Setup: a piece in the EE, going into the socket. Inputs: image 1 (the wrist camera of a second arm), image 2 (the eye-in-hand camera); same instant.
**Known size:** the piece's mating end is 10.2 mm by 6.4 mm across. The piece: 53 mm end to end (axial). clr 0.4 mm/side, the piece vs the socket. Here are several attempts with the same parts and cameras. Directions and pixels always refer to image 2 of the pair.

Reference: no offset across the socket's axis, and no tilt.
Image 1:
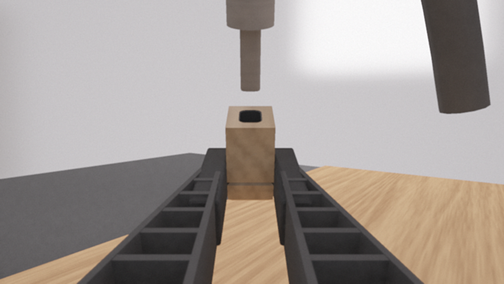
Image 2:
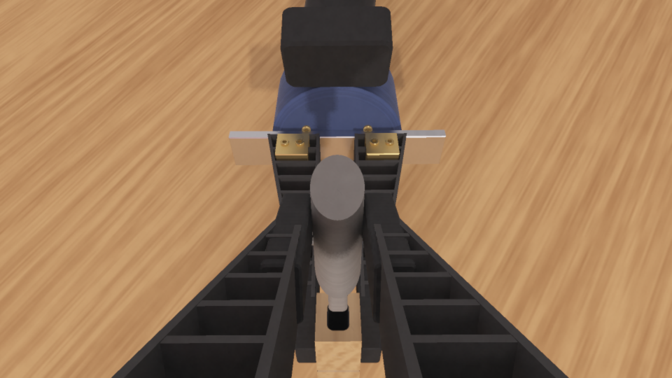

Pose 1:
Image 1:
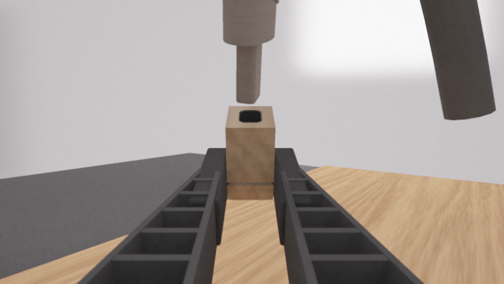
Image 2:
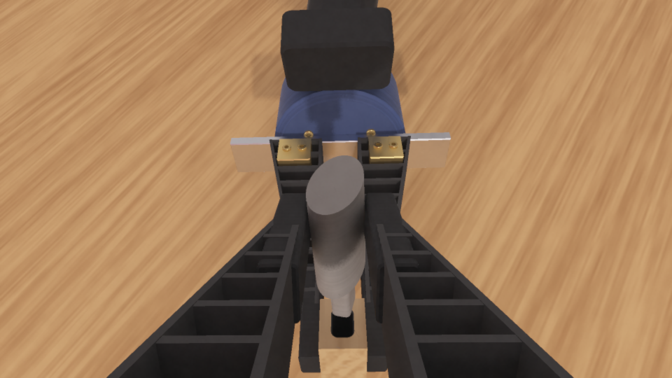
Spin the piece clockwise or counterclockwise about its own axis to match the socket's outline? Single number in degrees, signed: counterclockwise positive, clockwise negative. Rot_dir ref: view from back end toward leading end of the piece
14

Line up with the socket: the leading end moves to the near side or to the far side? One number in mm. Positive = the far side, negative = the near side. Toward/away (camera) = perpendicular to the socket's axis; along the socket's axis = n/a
-2.2

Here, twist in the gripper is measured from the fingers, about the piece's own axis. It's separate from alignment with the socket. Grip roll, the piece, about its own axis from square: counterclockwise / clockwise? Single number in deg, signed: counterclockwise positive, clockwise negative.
-14

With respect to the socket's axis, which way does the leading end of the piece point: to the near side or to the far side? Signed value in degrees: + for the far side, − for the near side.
-2

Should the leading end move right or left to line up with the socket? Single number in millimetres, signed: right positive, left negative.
-0.7
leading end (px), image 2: (344, 304)
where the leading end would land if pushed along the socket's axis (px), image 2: (344, 316)

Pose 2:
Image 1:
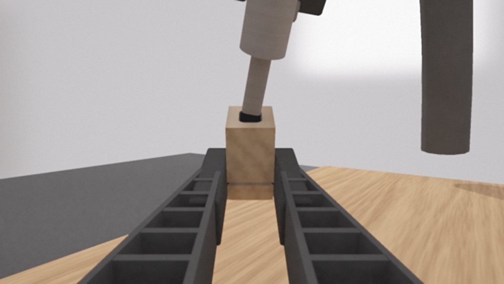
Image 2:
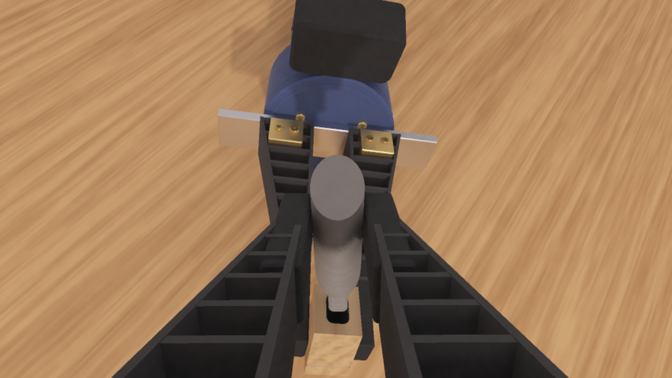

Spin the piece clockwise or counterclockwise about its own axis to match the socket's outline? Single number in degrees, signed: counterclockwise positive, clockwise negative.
2

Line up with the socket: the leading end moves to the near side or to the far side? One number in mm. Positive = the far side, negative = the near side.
-1.5

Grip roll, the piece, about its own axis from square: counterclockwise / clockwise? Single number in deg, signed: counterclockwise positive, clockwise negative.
0

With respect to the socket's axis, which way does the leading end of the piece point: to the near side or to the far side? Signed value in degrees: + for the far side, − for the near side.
3

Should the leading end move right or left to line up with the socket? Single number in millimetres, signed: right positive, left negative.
0.8
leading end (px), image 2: (338, 299)
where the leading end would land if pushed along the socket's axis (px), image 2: (336, 304)

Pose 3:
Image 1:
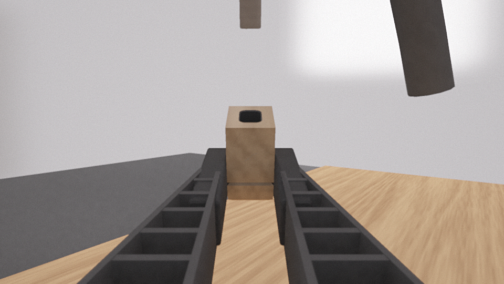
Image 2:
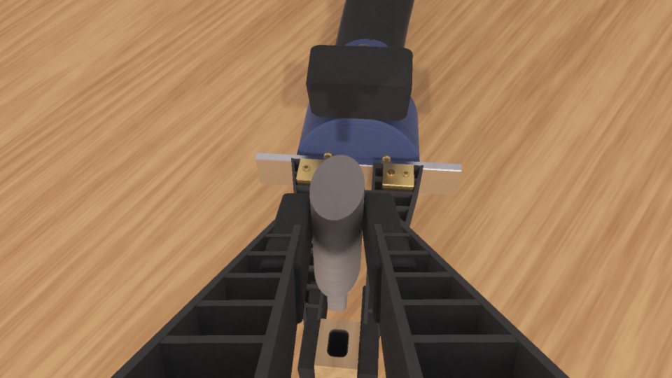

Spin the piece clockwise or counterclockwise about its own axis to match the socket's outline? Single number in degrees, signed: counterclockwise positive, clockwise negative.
0

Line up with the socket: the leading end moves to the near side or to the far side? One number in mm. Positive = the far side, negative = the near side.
0.2

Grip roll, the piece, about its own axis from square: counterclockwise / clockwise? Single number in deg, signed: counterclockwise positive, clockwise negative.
-6

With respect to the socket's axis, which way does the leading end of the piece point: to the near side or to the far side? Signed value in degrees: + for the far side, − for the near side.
0

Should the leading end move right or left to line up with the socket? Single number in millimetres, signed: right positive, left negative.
0.0
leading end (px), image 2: (337, 299)
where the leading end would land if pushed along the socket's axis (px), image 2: (338, 343)

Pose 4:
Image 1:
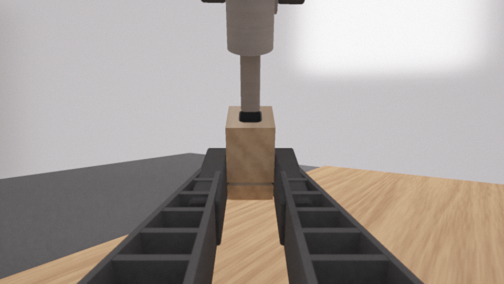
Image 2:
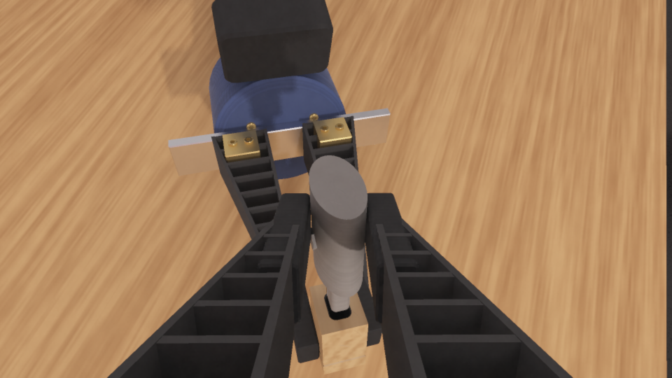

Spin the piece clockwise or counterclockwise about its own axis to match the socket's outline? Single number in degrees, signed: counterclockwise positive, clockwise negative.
0

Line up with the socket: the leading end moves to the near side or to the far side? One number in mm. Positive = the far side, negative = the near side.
0.0

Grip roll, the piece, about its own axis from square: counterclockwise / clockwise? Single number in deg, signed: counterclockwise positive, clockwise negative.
15

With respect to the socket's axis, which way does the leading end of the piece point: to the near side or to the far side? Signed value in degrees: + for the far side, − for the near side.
0

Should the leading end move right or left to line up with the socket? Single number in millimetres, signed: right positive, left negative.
0.0
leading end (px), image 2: (337, 299)
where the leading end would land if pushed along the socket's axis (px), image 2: (337, 304)
